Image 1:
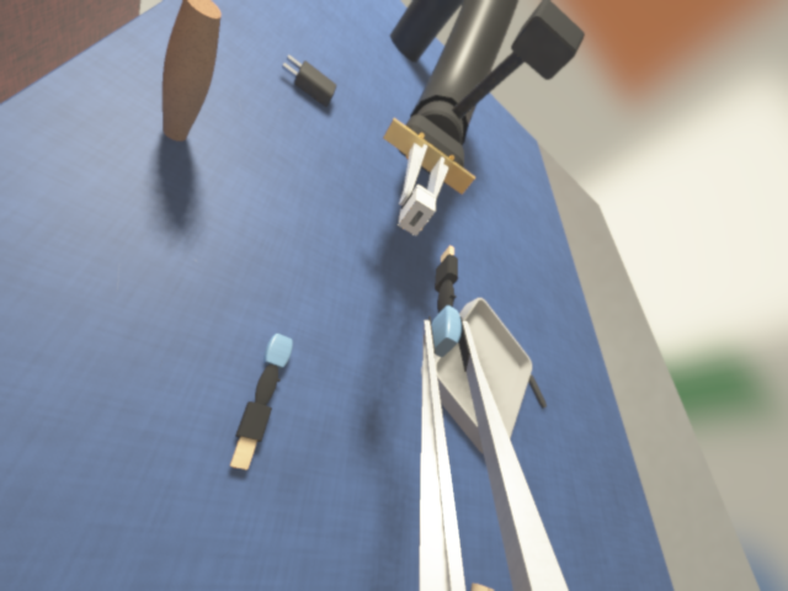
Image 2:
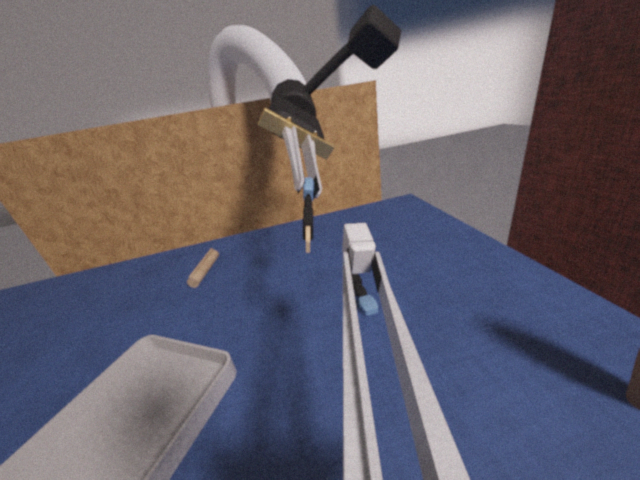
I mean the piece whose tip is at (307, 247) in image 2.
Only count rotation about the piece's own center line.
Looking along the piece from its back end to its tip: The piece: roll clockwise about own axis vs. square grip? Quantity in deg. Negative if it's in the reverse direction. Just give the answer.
29
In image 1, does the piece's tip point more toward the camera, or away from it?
Away
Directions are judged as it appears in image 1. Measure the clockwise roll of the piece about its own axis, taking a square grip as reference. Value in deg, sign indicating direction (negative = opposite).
29
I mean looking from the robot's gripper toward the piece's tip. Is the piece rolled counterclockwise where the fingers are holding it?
No
